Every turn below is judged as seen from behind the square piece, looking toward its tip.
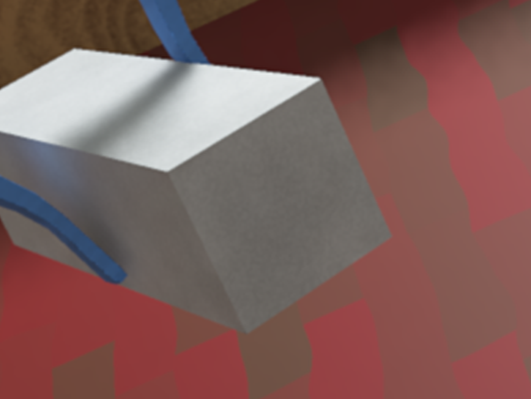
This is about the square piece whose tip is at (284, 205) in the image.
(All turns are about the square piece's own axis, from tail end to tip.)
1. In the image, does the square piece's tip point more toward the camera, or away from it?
toward

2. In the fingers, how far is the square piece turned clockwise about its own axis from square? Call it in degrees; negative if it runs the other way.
-16.1
